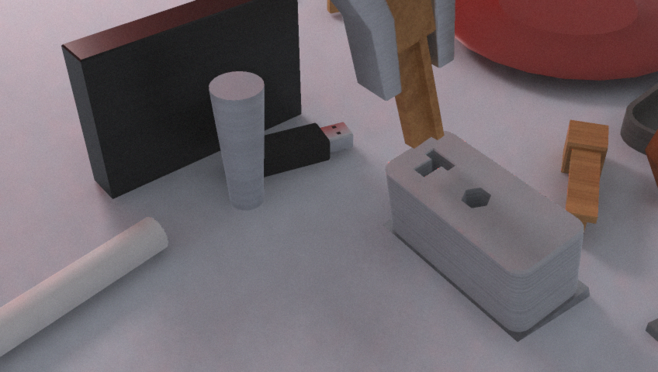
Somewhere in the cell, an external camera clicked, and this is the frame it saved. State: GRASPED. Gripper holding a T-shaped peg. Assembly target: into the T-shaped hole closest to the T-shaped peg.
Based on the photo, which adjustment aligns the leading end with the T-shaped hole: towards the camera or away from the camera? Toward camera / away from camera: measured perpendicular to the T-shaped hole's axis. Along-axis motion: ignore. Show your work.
Leading end at (421,138), T-shaped hole at (431,164)
Gap along the axis ≈ 9.2 mm
Pushed straight in, it lands at (423,158)
Its miss has a component of 7.1 px away from the camera
Scale that way ≈ 1.94 px/mm
Offset = 7.1 / 1.94 = 3.7 mm
=> Towards

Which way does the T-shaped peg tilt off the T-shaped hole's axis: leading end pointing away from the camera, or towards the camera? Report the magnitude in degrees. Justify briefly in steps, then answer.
Leading end at (421,138)
50 mm back along its center line: (395,10)
If it were straight, that would be at (411,13)
The difference has a component of 5.2 px away from the camera
At about 1.8 px/mm, that's 5.2 / 1.8 = 2.9 mm
Its tail end leans asin(2.9 / 50) = 3° that way, so its leading end points towards the camera
=> Towards, 3°

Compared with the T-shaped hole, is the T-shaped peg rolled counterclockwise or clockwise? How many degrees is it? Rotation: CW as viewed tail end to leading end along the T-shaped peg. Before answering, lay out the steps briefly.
Across its leading end, its midline runs from (409,147) to (433,130)
Matched to the T-shaped hole, that would run from (409,146) to (433,130)
So it's rolled about 2° counterclockwise
=> Counterclockwise, 2°

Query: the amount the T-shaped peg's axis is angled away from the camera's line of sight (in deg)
52°

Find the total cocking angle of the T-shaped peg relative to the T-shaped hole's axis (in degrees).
6°
